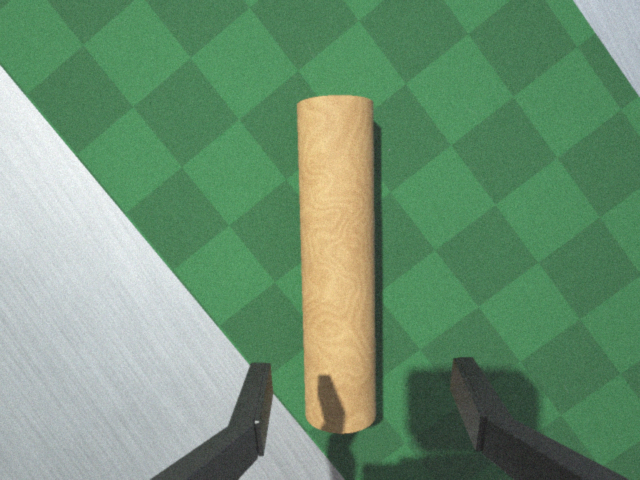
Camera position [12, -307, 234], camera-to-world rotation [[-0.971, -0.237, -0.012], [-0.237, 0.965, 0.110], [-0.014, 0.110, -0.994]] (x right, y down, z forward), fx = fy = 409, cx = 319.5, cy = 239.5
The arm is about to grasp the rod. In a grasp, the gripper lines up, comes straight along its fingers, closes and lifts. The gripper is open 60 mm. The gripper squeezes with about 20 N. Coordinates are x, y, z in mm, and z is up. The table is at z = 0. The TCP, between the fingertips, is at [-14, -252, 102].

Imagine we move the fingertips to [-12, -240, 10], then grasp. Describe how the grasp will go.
It's held firmly, and lifts cleanly.

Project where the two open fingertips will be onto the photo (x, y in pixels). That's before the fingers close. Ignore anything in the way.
[286, 322] and [393, 319]

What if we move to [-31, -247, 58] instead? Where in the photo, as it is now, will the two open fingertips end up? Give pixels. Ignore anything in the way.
[321, 352] and [455, 348]

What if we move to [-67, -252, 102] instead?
[426, 415] and [606, 410]

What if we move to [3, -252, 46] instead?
[254, 317] and [381, 313]

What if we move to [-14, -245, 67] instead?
[279, 354] and [421, 350]

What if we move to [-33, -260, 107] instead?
[334, 373] and [520, 368]

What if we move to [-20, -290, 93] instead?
[319, 267] and [492, 262]

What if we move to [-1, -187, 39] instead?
[235, 433] and [353, 430]
